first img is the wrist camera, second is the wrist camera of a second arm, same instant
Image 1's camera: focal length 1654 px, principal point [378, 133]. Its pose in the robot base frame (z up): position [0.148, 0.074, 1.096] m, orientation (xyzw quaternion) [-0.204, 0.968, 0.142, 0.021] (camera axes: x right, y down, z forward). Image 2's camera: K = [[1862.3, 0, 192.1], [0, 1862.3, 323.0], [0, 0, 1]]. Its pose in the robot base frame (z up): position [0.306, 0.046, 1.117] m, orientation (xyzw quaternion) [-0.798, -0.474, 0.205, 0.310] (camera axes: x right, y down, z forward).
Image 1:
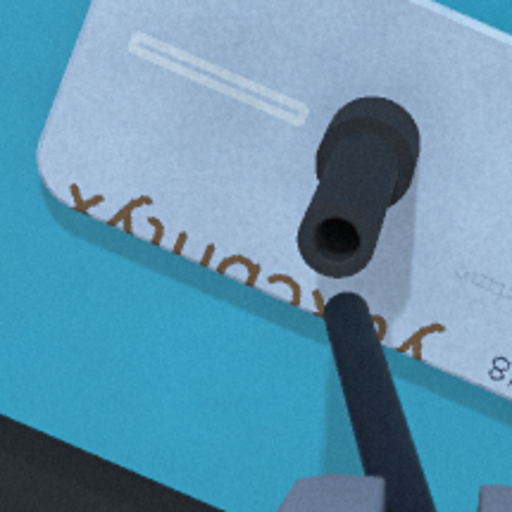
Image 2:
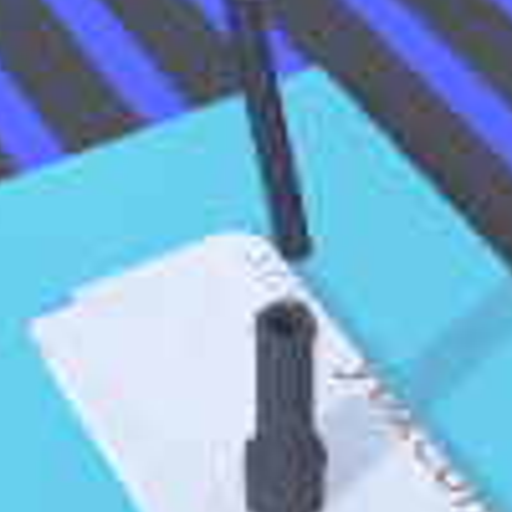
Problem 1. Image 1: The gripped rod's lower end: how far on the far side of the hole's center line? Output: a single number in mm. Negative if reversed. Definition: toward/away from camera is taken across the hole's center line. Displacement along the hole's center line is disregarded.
+4.2
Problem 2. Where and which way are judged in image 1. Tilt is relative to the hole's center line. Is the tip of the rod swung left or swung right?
It's swung left.
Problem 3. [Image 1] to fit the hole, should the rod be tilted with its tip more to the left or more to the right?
right
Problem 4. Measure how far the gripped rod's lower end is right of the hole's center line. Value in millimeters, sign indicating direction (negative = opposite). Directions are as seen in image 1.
+3.7
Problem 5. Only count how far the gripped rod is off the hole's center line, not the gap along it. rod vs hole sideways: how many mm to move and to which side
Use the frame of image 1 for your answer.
3.7 mm, left
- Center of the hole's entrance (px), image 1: [336, 240]
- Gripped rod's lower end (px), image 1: [346, 313]
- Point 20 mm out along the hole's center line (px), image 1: [311, 305]
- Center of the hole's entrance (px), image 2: [285, 322]
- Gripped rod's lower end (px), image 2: [295, 252]
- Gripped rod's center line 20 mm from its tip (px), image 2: [270, 135]
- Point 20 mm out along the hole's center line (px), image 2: [285, 221]
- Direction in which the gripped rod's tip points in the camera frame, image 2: [0.20, 0.78, 0.59]
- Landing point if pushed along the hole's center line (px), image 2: [295, 295]
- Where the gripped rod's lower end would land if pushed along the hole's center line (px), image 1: [355, 284]
